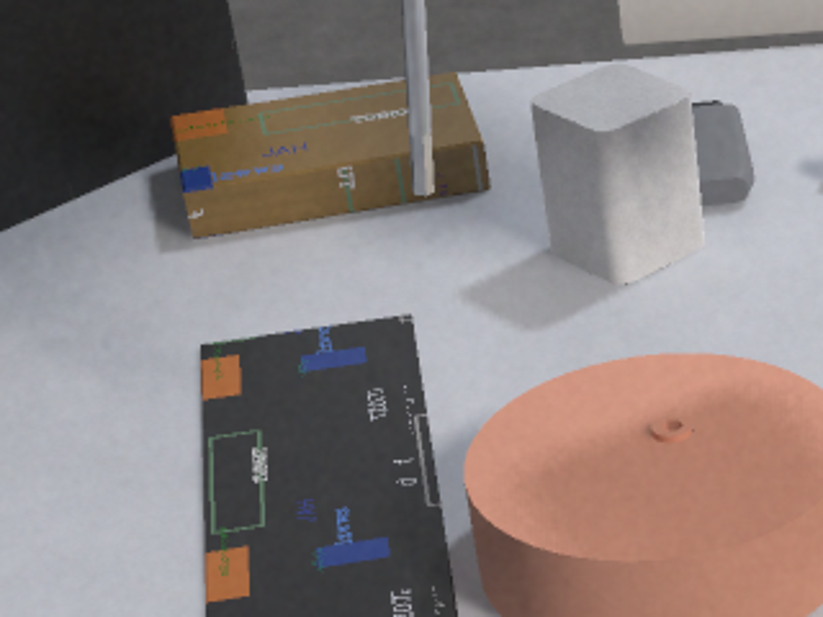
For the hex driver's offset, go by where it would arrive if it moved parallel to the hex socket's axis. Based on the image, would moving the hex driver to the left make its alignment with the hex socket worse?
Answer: Yes
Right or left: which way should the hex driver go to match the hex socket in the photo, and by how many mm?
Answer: Right, 33 mm
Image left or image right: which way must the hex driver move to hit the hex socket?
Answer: Image right
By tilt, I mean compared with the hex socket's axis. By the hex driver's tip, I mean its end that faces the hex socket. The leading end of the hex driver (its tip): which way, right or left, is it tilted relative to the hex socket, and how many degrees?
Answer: Left, 5°
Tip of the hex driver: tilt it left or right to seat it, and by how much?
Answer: Right by 5°
